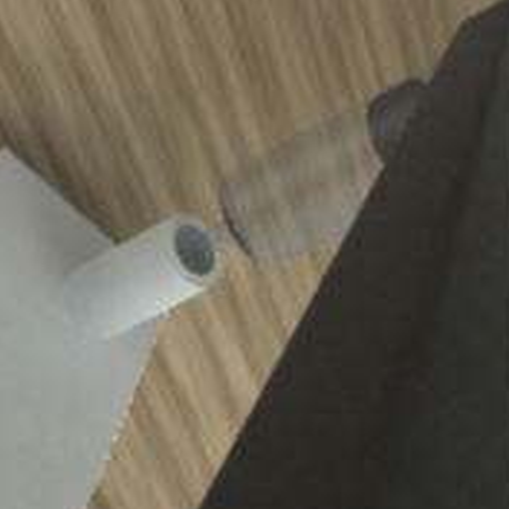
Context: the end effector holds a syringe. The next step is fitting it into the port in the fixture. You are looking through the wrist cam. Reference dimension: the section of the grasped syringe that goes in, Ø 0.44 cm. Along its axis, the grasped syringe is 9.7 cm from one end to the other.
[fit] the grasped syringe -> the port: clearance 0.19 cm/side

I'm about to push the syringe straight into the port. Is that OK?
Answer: Yes. It's lined up and straight, so slide it straight in.
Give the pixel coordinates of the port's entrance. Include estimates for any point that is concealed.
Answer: (194, 249)
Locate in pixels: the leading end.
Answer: (199, 247)
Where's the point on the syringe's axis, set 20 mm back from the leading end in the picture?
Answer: (302, 193)
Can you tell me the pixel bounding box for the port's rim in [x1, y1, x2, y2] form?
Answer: [174, 224, 214, 275]
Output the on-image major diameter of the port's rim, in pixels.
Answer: 55 px
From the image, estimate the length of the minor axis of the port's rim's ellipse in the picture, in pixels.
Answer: 35 px
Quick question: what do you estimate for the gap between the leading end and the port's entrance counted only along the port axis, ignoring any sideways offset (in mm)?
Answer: 1 mm
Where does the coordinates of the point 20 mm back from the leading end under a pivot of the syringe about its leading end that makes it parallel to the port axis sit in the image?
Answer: (302, 193)
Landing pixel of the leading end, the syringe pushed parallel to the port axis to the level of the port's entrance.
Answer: (194, 249)
